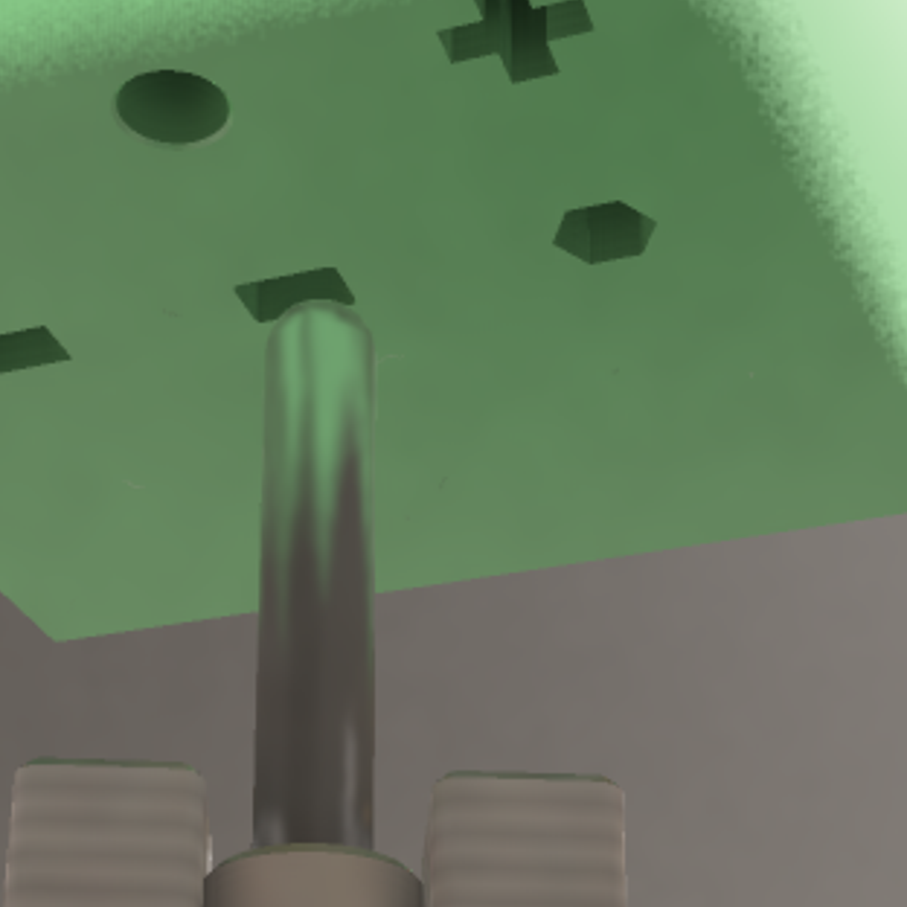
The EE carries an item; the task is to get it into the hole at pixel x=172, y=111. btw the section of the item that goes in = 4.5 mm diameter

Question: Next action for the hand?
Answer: Shift the item 0.66 cm to the left and 0.15 cm away from the viewer. Then push it straight in.
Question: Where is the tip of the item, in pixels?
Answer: (321, 308)
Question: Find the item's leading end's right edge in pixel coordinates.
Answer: (346, 309)
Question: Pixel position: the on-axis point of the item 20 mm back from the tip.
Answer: (314, 766)
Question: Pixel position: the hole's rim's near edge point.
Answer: (172, 73)
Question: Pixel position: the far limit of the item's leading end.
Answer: (319, 321)
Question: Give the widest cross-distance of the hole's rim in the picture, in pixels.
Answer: 113 px
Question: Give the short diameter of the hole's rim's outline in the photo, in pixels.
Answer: 73 px
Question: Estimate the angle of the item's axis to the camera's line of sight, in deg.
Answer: 57°
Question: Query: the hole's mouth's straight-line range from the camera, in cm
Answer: 10.3 cm
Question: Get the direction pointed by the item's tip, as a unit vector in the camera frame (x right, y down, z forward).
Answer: [0.01, -0.92, 0.38]
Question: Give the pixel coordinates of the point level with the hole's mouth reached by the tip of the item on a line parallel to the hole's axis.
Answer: (328, 97)
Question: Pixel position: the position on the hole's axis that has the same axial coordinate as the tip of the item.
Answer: (158, 319)
